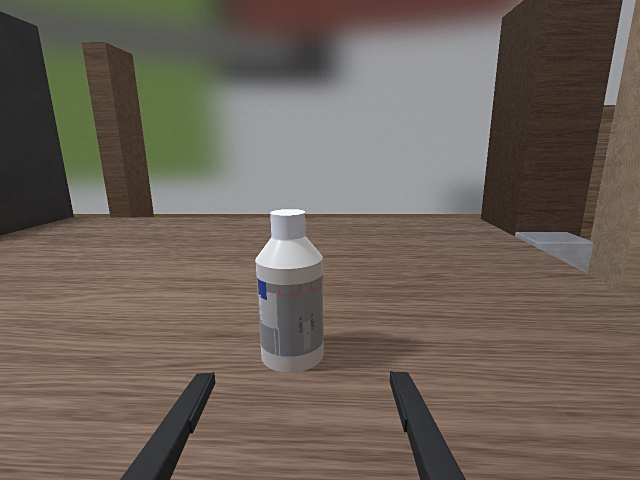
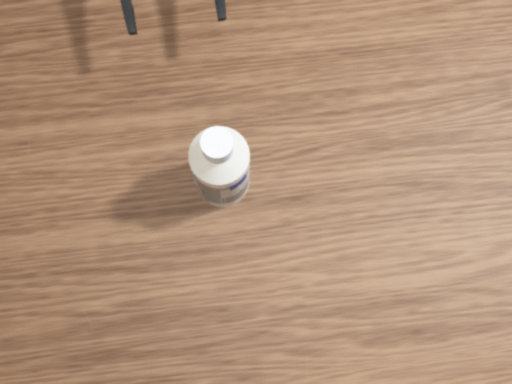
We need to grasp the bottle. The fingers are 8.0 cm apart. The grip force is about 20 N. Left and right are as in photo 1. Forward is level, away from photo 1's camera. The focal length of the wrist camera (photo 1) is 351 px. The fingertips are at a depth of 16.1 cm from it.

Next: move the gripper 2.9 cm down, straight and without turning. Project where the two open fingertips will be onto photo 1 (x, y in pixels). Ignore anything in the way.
(220, 429) and (387, 429)

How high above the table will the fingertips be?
4.8 cm

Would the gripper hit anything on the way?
No

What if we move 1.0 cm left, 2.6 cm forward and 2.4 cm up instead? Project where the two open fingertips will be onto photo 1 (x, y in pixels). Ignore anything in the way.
(207, 305) and (362, 304)

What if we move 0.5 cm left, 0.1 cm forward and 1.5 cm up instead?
(201, 347) and (378, 345)

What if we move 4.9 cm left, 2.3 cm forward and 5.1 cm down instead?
(147, 431) and (290, 431)

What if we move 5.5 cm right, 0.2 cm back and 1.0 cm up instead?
(335, 360) and (515, 359)
